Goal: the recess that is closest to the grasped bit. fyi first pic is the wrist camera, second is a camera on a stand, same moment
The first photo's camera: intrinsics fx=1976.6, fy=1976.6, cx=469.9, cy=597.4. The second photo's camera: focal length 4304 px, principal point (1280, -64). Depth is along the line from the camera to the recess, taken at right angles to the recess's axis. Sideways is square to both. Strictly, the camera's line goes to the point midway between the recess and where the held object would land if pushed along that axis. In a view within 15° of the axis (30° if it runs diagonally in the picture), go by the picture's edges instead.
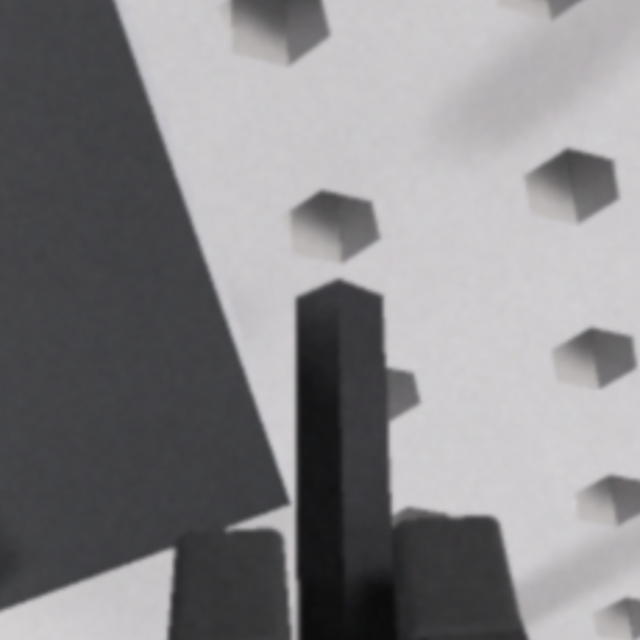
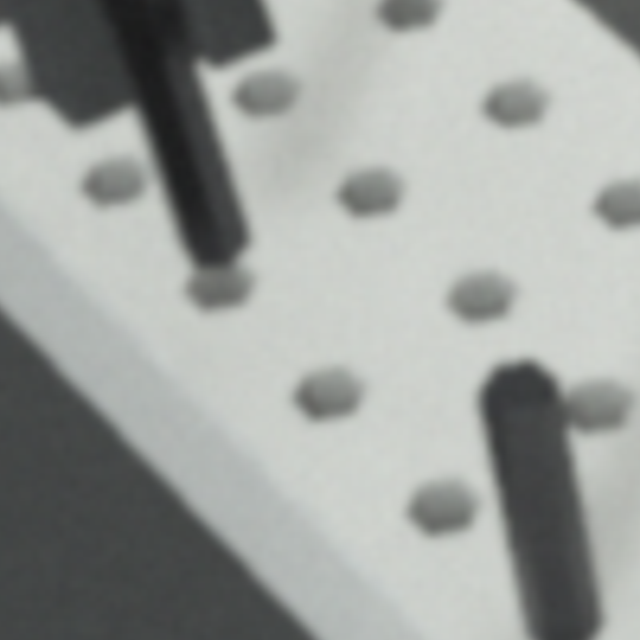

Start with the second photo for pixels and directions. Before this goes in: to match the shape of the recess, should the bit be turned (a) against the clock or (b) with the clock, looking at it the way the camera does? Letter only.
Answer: a

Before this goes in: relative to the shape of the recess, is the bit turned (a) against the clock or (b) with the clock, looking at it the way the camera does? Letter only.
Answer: b

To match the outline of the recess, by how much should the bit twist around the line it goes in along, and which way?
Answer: Anticlockwise, 9°.

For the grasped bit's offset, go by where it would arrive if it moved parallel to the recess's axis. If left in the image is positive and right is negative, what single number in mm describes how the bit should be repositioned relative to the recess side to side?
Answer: +0.7 mm

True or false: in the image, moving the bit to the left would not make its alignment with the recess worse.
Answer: True

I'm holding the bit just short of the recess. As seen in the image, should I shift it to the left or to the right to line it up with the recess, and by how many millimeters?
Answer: To the left, 0.7 mm

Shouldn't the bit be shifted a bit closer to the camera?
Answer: No

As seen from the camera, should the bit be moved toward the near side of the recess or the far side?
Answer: far

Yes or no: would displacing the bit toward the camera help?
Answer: No

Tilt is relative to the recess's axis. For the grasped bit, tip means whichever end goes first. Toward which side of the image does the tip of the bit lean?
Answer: Right

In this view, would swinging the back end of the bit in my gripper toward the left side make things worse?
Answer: Yes
